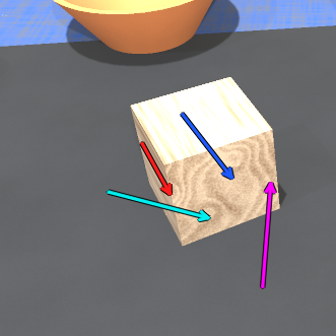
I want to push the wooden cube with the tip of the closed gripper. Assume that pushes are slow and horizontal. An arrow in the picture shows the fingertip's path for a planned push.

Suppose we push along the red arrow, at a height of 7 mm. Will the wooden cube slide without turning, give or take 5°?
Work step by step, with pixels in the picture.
The push goes from (142, 143) to (169, 193).
In the picture, it goes mostly down.
The center of mass is at (207, 158). Projected to the push's height, it's at (211, 183).
The push's line passes left of the center of mass.
Pushing down, left of the center of mass, turns it counterclockwise.
Answer: No.
